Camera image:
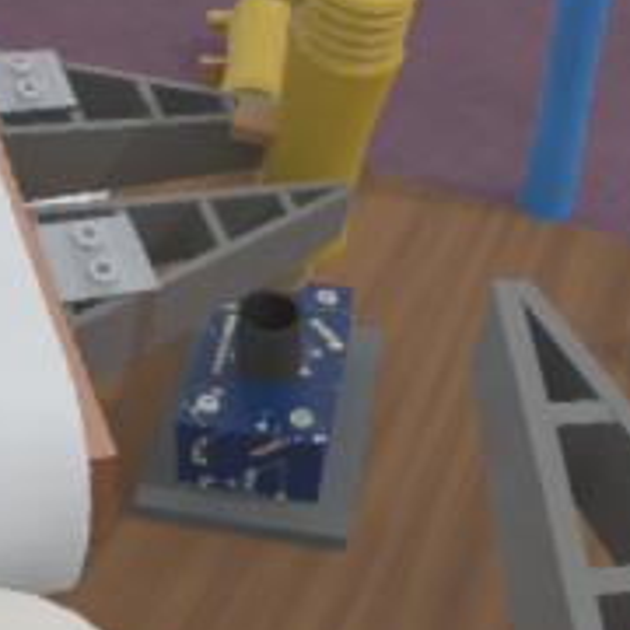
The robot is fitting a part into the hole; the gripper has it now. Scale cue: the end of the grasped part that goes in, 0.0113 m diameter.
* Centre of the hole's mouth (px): [270, 312]
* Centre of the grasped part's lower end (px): [280, 273]
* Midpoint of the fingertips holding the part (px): [320, 169]
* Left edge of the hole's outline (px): [242, 310]
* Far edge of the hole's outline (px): [271, 292]
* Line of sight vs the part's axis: 47°
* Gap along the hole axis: 10.1 mm
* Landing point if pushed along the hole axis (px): [278, 310]

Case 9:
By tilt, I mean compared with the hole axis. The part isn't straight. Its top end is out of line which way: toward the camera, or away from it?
toward

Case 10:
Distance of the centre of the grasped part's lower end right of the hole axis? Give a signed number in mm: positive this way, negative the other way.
1.6

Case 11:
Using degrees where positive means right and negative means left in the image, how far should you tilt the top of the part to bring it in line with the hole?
-9°
